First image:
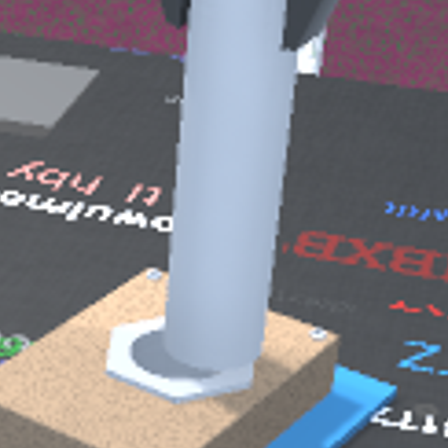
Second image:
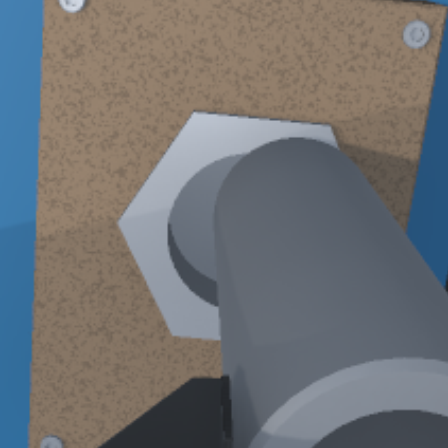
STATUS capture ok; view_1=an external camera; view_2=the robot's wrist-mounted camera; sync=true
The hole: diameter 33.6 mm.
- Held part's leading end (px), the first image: (212, 344)
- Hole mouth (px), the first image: (180, 353)
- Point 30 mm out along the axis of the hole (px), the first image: (187, 273)
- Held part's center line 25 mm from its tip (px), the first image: (219, 276)
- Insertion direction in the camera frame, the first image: [0.01, 0.83, 0.55]
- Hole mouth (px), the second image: (247, 235)
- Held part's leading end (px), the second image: (293, 219)
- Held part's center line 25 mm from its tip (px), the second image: (304, 251)
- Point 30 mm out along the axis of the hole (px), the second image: (254, 277)
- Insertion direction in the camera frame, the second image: [0.01, -0.44, 0.90]
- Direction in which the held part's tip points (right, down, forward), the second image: [0.01, -0.43, 0.90]
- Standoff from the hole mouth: 4 mm
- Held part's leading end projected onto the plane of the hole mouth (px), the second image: (291, 214)
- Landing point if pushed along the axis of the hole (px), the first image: (211, 355)
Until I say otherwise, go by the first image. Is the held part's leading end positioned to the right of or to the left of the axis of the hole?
Right
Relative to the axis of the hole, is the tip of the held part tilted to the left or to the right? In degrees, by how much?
0 degrees
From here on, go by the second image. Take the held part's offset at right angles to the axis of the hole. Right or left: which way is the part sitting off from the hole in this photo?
right
